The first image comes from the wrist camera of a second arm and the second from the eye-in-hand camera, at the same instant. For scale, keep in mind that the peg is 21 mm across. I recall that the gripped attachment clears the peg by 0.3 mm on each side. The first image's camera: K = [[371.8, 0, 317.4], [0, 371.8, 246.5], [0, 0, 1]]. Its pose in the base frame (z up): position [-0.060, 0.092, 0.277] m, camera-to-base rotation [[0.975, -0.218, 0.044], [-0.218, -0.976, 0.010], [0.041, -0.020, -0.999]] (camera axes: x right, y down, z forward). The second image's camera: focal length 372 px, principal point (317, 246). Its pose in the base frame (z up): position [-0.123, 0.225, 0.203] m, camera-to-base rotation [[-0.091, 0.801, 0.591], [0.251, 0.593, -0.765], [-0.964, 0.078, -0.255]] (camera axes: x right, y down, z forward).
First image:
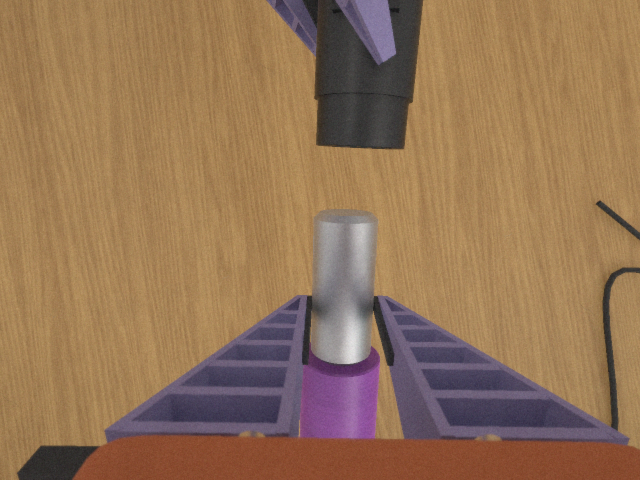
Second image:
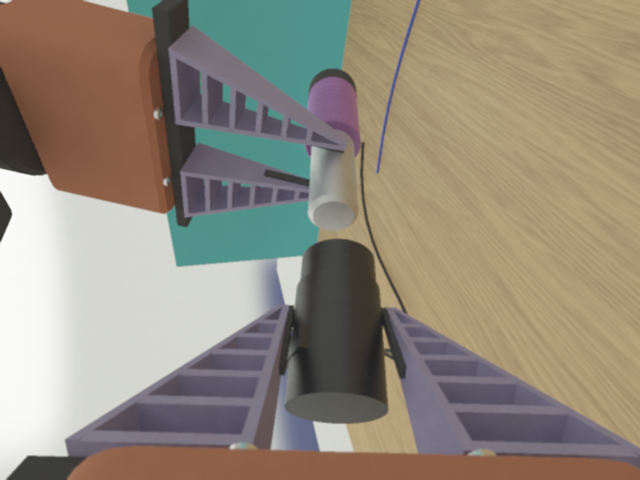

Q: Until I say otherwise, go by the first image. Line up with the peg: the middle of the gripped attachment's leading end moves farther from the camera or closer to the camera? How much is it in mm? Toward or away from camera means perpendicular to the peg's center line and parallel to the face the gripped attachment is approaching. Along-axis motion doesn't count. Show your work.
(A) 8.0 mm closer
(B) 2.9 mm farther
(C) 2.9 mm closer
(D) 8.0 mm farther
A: The first image: leading end at (359, 147), peg at (346, 212)
The second image: leading end at (338, 261), peg at (333, 216)
Let g be the gap along the axis, d the offset away from the first image's camera, and s the offset to the right in the first image
s ≈ 3.4 mm
In the first image it looks 20.7 mm out along the axis: 0.99 g + 0.13 d = 20.7
In the second image it looks 1.7 mm across the axis (right is positive): 0.95 d - 0.31 s = 1.7
Solving: g = 20.5 mm, d = 2.9 mm
So: C
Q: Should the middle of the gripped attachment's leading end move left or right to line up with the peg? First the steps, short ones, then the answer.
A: Leading end at (359, 147), peg at (346, 212)
Gap along the axis ≈ 20.5 mm
Pushed straight on, it lands at (356, 211)
Its miss has a component of 10.4 px right
Scale that way ≈ 3.06 px/mm
Offset = 10.4 / 3.06 = 3.4 mm
So: left
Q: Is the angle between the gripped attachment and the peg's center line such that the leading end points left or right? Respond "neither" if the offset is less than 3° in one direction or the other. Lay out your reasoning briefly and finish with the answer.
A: Leading end at (359, 147)
20 mm back along its center line: (364, 79)
If it were straight, that would be at (362, 80)
The difference has a component of 1.7 px right
At about 3.29 px/mm, that's 1.7 / 3.29 = 0.5 mm
Its rear end leans asin(0.5 / 20) = 1° that way, so its leading end points left
So: neither
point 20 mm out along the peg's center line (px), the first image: (348, 148)
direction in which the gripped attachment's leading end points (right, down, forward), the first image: [-0.05, 0.97, 0.25]
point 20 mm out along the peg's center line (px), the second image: (333, 253)
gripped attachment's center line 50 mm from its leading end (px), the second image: (336, 394)
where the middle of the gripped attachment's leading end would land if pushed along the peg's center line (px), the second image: (337, 223)
